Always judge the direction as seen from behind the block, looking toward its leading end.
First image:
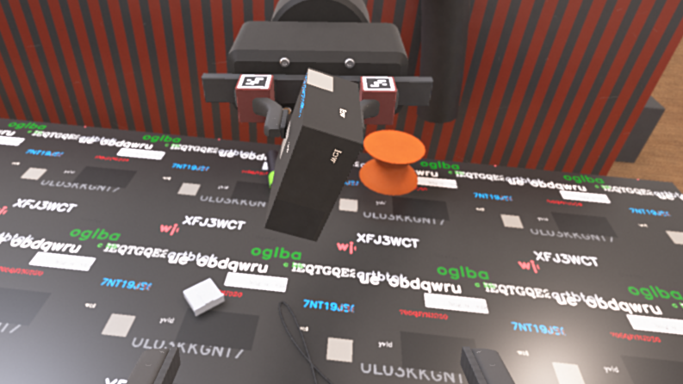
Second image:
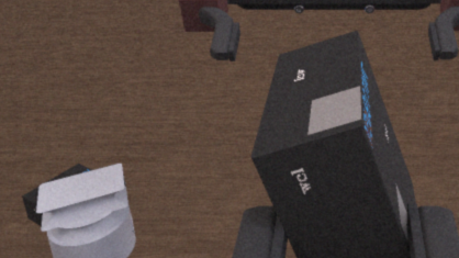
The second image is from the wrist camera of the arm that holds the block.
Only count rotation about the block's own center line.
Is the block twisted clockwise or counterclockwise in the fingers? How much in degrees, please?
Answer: counterclockwise, 19°
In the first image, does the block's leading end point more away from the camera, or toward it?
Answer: toward
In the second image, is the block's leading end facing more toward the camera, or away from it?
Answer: away
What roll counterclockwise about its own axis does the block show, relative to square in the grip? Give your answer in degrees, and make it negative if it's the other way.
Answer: +19
